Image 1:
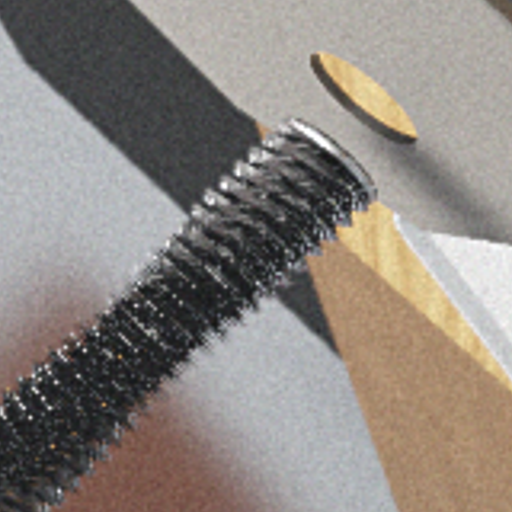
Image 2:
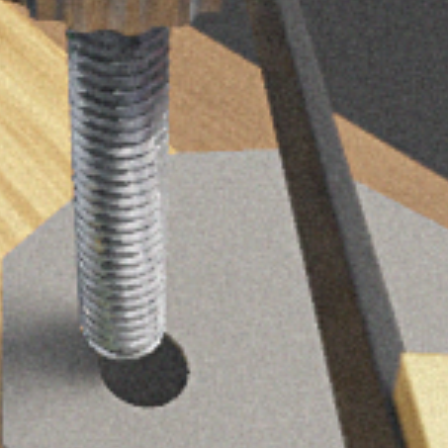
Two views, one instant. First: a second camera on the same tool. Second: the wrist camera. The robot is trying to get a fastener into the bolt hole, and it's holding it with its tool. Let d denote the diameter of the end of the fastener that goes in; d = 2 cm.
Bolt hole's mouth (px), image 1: (361, 98)
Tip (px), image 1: (331, 156)
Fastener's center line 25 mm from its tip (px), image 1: (222, 263)
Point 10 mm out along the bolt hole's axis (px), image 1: (316, 141)
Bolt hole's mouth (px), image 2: (143, 364)
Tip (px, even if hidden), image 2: (121, 323)
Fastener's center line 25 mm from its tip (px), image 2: (120, 249)
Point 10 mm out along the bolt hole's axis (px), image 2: (143, 337)
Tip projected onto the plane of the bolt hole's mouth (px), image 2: (122, 348)
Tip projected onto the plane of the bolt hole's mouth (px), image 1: (370, 119)
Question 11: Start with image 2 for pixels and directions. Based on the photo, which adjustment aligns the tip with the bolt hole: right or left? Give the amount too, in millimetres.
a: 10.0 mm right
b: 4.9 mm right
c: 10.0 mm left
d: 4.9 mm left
b
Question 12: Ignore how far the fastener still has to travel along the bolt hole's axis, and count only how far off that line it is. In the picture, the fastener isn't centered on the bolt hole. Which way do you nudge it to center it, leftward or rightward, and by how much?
Rightward, 4.9 mm
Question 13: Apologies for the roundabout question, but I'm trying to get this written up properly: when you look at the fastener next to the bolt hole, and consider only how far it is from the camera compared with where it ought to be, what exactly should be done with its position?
Move it closer to the camera
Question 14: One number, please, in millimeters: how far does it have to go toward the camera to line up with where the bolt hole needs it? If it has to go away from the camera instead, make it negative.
+3.8 mm
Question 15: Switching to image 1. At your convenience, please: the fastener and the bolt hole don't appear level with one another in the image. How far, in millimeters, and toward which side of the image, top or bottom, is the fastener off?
Toward the bottom, 3.3 mm
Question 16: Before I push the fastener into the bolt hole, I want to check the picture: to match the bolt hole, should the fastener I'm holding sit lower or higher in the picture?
higher
